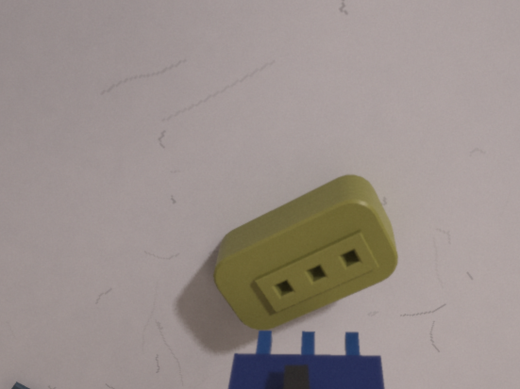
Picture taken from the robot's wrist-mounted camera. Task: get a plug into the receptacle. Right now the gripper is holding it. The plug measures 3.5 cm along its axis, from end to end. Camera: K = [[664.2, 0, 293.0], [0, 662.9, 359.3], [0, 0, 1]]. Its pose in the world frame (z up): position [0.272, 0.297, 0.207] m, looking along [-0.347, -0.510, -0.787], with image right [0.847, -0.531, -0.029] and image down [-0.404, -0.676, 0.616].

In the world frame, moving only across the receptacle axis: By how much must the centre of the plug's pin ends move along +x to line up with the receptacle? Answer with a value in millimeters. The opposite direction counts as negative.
1.4
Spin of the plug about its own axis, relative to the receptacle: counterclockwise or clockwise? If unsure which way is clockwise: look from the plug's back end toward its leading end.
clockwise
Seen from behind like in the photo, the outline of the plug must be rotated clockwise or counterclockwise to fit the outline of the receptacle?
counterclockwise
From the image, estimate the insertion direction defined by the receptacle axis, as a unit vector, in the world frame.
[0.00, 0.00, -1.00]
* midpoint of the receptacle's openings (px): (316, 274)
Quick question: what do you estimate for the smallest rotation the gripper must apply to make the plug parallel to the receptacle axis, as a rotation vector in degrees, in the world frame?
[1, 0, 0]
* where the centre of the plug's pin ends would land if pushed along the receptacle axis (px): (309, 272)
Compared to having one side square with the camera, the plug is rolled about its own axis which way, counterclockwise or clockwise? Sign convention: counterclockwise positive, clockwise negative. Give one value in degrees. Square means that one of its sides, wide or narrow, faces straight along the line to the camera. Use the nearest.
1.3
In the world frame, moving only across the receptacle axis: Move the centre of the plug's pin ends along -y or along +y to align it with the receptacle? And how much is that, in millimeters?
-y, 1.8 mm
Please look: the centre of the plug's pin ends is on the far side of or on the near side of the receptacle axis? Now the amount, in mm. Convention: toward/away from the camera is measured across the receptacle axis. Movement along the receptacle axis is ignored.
near side, 0.8 mm
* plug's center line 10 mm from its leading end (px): (307, 358)
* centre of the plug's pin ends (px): (308, 336)
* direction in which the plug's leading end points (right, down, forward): [0.04, -0.60, 0.80]
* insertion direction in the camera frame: [0.03, -0.62, 0.79]
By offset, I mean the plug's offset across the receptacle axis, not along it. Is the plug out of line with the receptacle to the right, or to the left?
left
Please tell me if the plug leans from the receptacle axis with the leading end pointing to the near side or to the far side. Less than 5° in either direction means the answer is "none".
none
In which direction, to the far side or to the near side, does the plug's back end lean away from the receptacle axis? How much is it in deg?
near side, 0.9°
